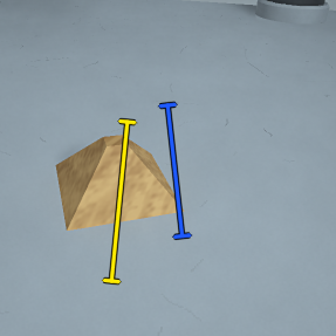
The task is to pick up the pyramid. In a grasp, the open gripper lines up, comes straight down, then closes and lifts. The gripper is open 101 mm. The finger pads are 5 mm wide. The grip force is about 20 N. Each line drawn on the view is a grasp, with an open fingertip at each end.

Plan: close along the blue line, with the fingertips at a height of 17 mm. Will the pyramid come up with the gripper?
No
